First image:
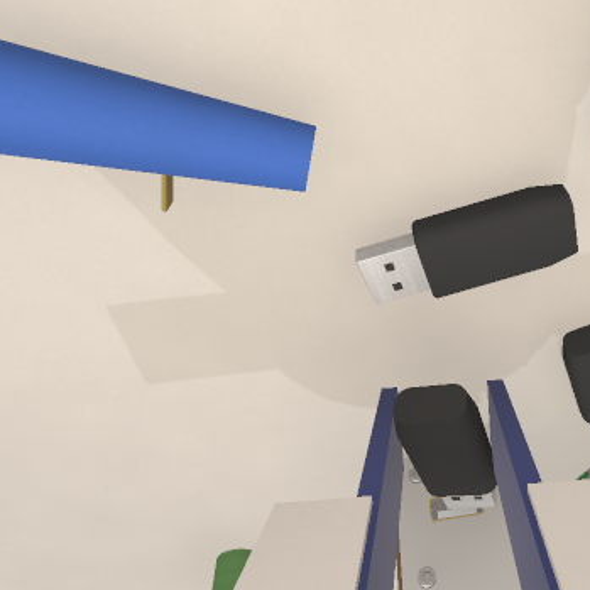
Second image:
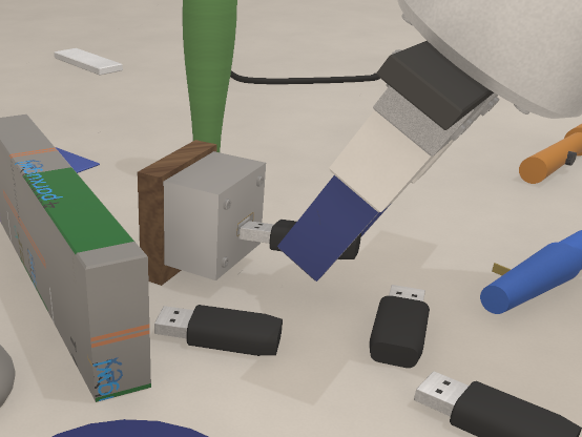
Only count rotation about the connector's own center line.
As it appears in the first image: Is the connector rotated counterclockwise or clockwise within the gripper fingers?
clockwise
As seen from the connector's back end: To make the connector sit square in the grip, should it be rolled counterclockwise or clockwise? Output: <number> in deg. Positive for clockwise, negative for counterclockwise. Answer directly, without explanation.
-7
